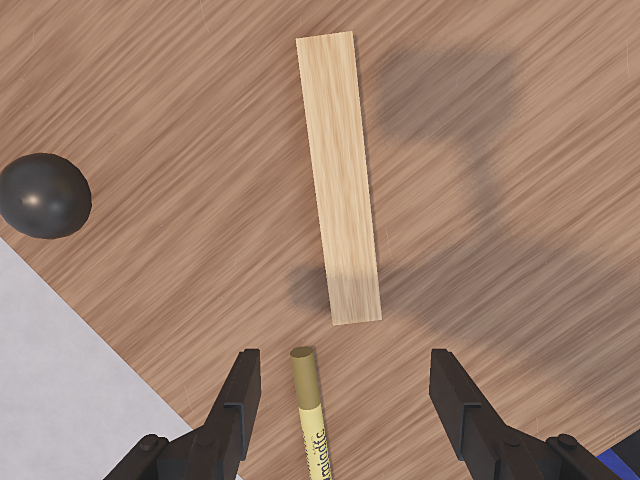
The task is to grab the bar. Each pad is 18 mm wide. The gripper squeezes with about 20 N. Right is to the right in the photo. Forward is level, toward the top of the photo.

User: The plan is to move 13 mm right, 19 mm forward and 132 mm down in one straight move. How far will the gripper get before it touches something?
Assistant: About 122 mm

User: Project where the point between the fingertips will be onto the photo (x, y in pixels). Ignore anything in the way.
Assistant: (352, 249)
